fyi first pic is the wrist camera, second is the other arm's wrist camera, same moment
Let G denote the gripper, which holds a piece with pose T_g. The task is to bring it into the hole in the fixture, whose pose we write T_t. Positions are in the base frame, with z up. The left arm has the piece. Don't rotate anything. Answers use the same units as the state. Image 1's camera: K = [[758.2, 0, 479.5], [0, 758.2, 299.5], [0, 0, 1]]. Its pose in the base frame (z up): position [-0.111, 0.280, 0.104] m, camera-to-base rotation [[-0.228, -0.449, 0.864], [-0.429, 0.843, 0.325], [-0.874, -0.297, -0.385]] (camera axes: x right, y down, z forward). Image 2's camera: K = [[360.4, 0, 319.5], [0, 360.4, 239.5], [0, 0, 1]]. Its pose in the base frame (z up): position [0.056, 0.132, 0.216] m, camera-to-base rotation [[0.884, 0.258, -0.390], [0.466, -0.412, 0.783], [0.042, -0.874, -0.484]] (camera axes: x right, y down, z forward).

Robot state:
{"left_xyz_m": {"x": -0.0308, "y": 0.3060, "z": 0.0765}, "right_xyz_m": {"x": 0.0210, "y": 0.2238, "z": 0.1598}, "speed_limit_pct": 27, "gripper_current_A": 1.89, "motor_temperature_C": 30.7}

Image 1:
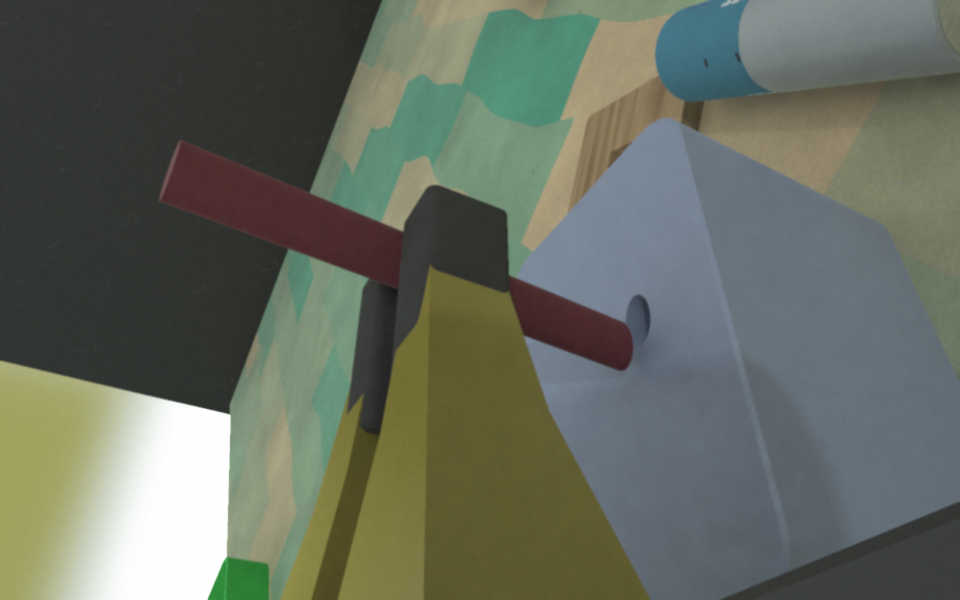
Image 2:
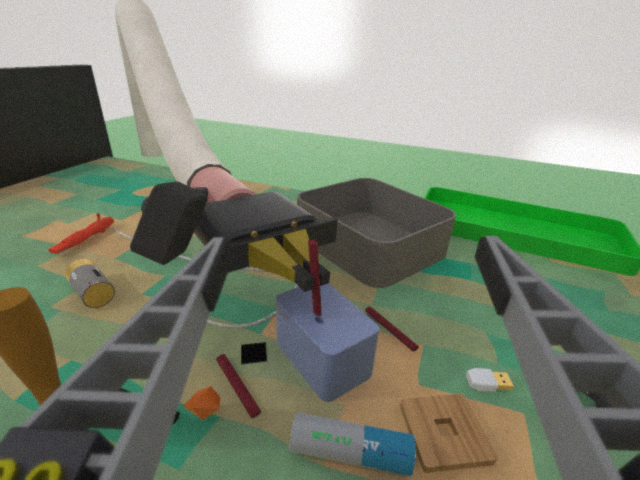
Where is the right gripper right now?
{"x": 0.0210, "y": 0.2238, "z": 0.1598}
